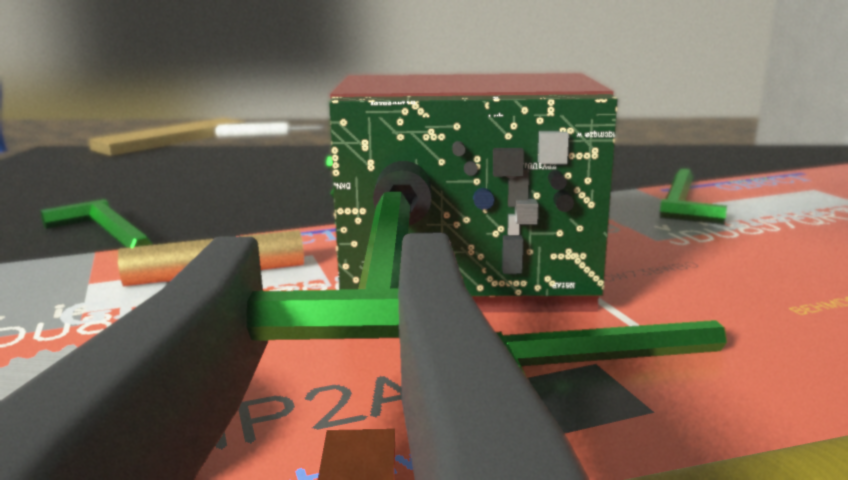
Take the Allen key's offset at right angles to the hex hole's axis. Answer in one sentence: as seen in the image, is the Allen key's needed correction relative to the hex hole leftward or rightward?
Its needed correction is rightward.
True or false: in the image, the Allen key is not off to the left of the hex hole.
False
